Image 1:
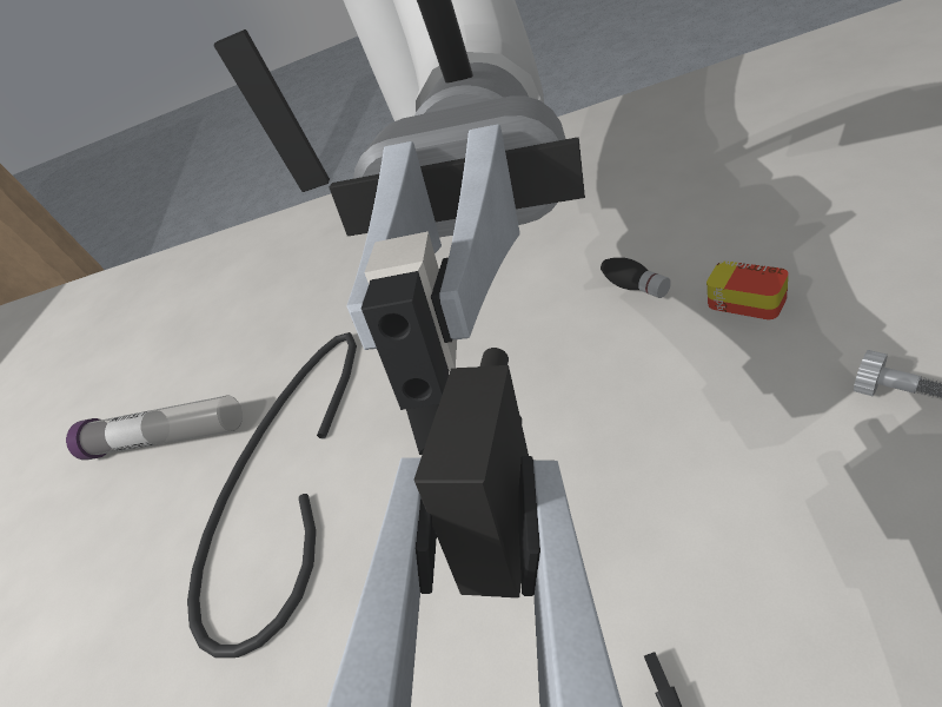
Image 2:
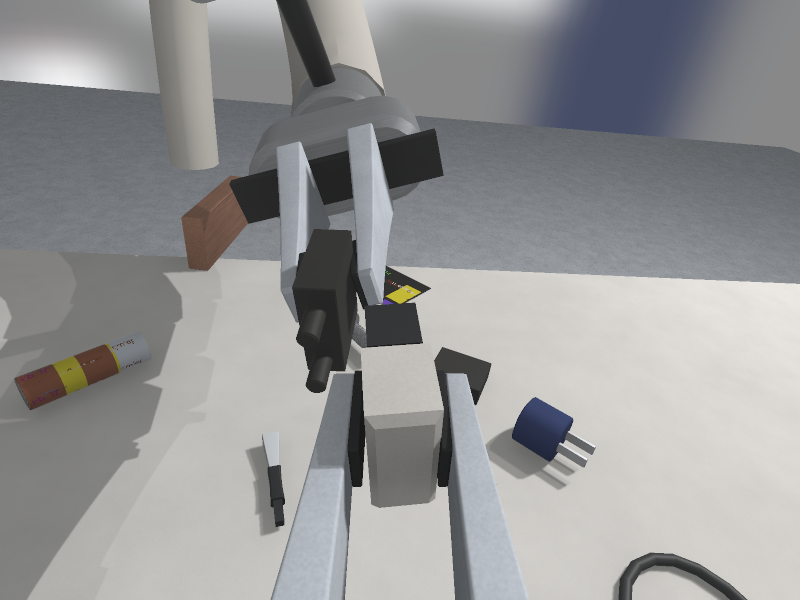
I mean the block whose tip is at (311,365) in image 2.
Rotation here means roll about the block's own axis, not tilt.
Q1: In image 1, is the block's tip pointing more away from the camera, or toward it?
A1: away

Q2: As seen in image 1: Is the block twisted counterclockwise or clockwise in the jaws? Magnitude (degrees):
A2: 13° counterclockwise

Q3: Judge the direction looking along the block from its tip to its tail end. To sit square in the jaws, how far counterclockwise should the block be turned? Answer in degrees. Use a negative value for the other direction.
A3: +13
